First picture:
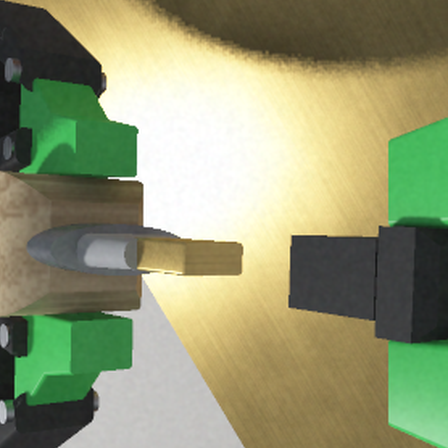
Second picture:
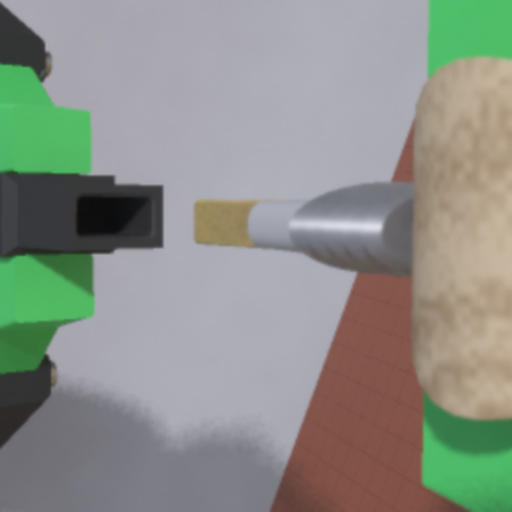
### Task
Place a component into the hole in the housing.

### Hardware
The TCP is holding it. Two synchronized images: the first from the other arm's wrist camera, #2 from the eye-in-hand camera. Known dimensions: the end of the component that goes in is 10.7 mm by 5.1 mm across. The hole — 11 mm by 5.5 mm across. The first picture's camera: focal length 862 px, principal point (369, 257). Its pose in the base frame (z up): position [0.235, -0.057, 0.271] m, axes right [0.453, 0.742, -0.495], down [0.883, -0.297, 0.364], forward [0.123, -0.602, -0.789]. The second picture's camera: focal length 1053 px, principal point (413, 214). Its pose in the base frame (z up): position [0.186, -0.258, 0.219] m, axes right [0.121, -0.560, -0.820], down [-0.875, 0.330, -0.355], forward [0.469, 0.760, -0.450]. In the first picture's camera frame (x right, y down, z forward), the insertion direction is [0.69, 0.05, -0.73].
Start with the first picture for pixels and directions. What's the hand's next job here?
It's lined up and straight, so guide it straight in.
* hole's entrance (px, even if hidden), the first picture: (334, 270)
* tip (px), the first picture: (214, 259)
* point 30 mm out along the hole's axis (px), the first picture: (205, 258)
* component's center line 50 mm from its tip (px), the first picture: (70, 244)
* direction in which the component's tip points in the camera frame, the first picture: [0.69, 0.05, -0.73]
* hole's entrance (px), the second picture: (116, 216)
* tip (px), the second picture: (231, 221)
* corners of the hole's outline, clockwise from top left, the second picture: (78, 196), (153, 197), (152, 236), (78, 237)
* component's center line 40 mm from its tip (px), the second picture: (485, 231)
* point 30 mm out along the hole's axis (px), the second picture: (244, 221)
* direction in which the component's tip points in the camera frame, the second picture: [-0.69, -0.02, 0.72]
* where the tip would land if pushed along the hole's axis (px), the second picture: (116, 216)
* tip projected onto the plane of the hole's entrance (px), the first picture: (334, 270)
